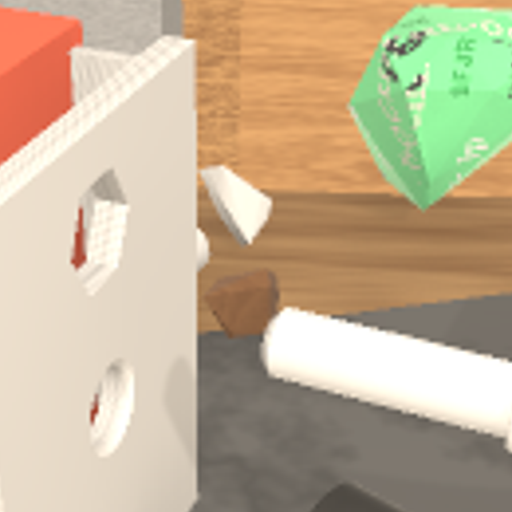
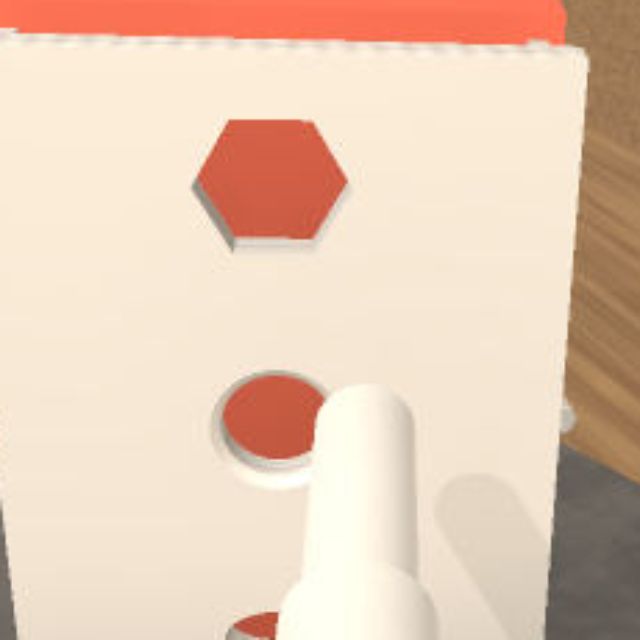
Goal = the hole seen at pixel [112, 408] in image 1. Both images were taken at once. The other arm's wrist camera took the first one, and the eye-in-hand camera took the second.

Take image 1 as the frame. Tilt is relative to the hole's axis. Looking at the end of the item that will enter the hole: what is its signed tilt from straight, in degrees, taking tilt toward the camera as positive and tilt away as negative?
-2°

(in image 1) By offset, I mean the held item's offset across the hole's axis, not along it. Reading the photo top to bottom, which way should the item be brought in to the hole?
Toward the bottom
